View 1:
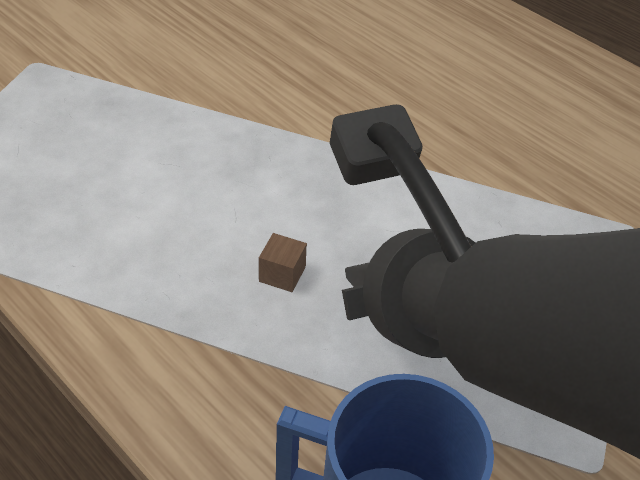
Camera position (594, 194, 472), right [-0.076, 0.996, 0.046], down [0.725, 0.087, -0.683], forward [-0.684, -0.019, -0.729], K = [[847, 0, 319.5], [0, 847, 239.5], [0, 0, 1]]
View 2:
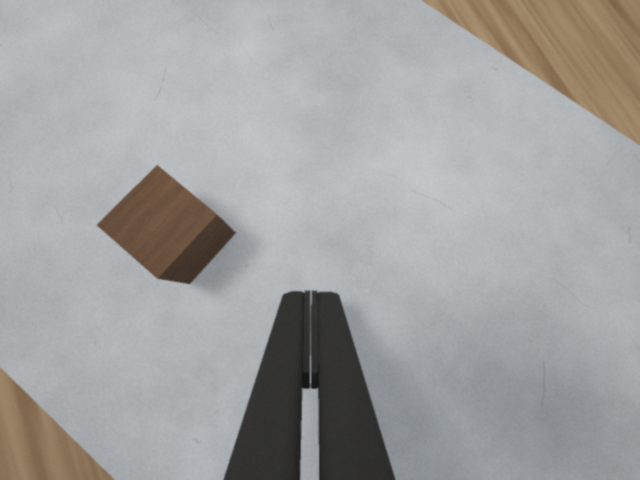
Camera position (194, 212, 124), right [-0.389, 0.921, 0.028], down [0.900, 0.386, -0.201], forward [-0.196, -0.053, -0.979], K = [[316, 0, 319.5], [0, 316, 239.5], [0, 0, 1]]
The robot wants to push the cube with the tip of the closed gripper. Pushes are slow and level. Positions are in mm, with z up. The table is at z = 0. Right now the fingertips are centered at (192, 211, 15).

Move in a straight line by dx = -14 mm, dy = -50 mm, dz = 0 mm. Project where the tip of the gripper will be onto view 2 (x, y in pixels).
(196, 207)

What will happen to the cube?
It slides, and turns counterclockwise by about 35° (seen from above).
